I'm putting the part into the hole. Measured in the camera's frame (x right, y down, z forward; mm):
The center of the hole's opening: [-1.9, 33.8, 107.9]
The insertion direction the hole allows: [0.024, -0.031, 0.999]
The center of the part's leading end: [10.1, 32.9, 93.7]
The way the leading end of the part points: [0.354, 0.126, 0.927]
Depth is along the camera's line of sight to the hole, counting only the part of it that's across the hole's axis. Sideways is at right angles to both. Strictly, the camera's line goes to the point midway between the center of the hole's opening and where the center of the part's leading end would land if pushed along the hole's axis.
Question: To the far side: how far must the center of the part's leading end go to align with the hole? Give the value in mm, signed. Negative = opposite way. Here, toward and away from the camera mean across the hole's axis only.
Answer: +1
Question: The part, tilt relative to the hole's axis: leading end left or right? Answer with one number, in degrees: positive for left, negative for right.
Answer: -18.9
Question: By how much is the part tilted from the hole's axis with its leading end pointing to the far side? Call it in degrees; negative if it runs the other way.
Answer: +10.4
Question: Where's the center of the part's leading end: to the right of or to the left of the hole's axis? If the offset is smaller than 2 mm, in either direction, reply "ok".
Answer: Right
